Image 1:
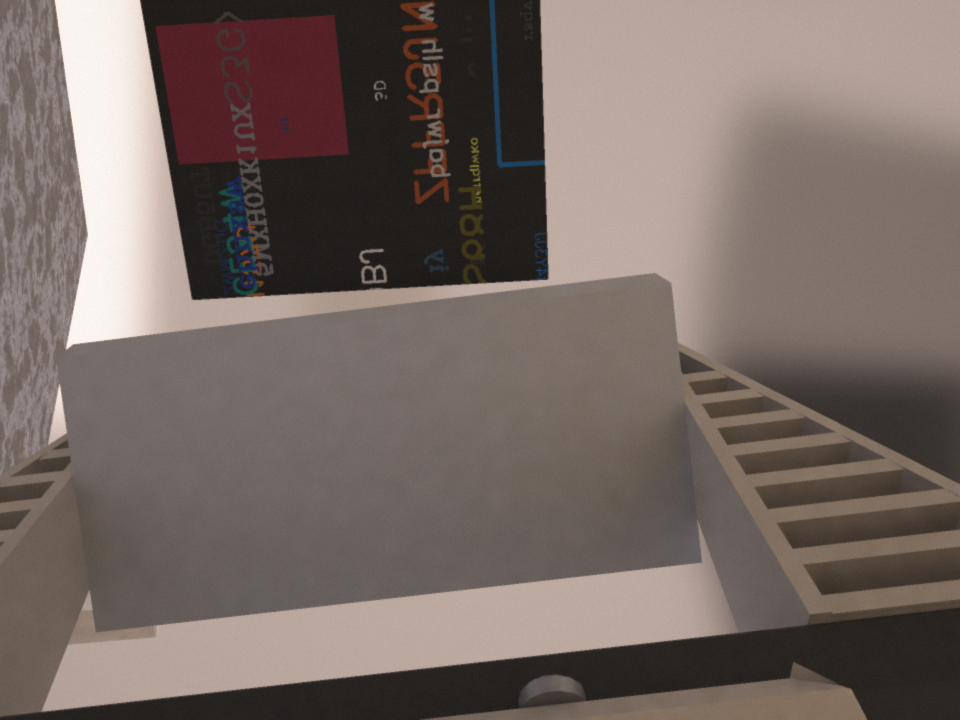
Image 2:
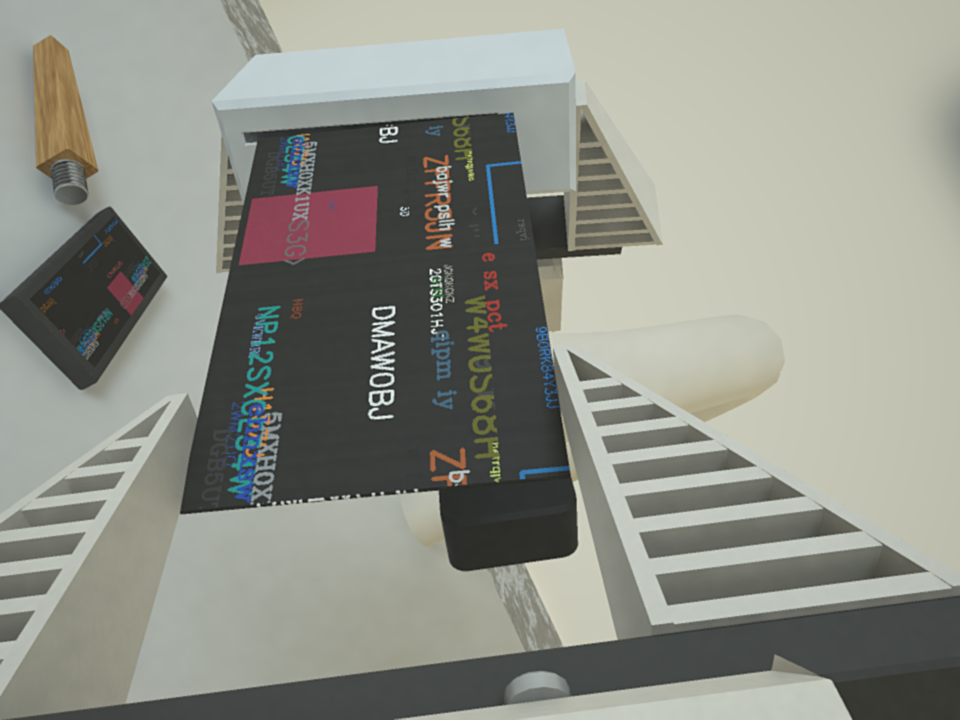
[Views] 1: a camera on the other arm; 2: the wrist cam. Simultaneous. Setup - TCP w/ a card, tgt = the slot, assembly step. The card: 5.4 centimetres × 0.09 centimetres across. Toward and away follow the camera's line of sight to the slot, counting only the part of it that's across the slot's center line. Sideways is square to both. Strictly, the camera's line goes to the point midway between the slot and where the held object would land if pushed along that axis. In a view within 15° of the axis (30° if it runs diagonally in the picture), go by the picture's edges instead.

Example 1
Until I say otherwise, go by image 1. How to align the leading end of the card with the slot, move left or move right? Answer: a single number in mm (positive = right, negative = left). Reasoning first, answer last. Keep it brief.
Leading end at [370, 289], slot at [344, 316]
Gap along the axis ≈ 3.6 mm
Pushed straight in, it lands at [373, 313]
Its miss has a component of 29.3 px right
Scale that way ≈ 6.71 px/mm
Offset = 29.3 / 6.71 = 4.4 mm
Final answer: -4.4
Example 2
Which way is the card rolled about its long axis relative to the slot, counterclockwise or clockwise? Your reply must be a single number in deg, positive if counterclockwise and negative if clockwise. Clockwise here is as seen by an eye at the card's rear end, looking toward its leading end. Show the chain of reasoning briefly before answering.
Across its leading end, its midline runs from [202, 299] to [539, 279]
Matched to the slot, that would run from [202, 299] to [539, 279]
So it's rolled about 0°
Final answer: 0
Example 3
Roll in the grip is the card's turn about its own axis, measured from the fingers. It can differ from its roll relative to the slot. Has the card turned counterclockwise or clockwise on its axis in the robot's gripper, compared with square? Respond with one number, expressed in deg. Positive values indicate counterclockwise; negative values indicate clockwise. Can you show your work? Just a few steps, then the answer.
Across its leading end, its midline runs from [202, 299] to [539, 279]
Square in the fingers, that would run from [202, 299] to [539, 280]
So it's rolled about 0°
Final answer: 0
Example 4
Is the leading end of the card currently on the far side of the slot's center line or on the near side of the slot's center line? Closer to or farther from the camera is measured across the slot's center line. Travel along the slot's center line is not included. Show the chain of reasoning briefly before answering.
Image 1: leading end at [370, 289], slot at [344, 316]
Image 2: leading end at [385, 127], slot at [369, 128]
Let g be the gap along the axis, d the offset away from image 1's camera, and s the offset to the right in image 1
s ≈ 4.4 mm
In image 1 it looks 3.6 mm out along the axis: 1.0 g - 0.04 d = 3.6
In image 2 it looks -1.7 mm out along the axis: 0.38 g - 0.7 d - 0.6 s = -1.7
Solving: g = 3.6 mm, d = 0.6 mm
Final answer: Far side
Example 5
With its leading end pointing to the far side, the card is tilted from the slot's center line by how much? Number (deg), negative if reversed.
+15
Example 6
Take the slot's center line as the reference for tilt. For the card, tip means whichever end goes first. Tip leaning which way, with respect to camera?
Away from the camera.
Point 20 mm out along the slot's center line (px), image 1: [327, 182]
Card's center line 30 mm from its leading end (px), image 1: [348, 78]
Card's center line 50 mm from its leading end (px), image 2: [379, 302]
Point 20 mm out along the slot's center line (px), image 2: [354, 166]
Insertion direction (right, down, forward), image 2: [0.02, -0.61, 0.79]
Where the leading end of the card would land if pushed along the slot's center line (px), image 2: [387, 121]
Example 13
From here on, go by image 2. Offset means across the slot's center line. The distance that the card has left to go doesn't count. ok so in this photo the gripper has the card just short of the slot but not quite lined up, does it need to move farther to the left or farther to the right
farther to the left
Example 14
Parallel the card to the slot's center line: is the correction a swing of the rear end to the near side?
Yes
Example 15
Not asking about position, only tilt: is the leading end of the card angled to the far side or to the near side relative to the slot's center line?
Near side
